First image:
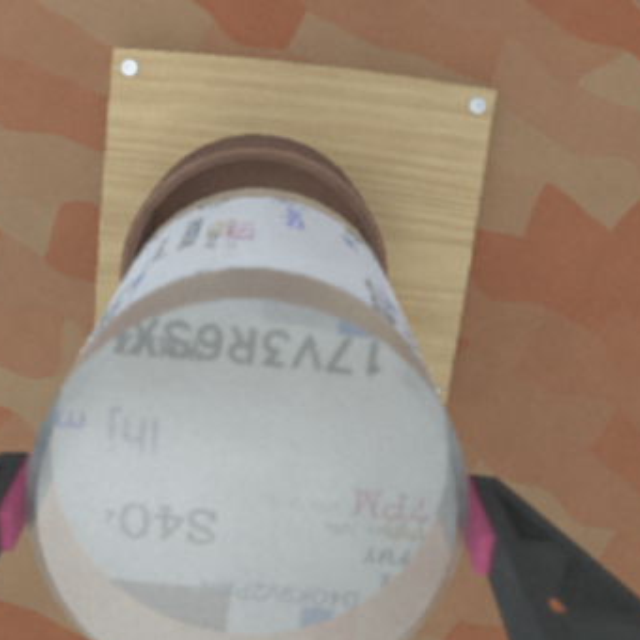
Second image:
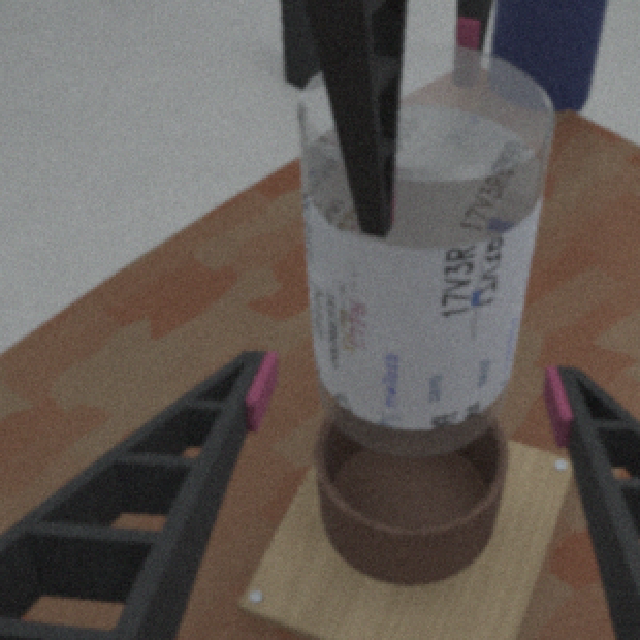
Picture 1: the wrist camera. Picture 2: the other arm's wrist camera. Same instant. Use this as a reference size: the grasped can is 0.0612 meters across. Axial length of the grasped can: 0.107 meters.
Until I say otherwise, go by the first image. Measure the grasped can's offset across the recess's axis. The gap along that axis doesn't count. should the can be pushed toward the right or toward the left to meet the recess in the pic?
toward the left

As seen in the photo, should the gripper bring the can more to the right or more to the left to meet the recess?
It should bring it more to the left.

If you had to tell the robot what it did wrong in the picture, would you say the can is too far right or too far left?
I'd say it's too far right.
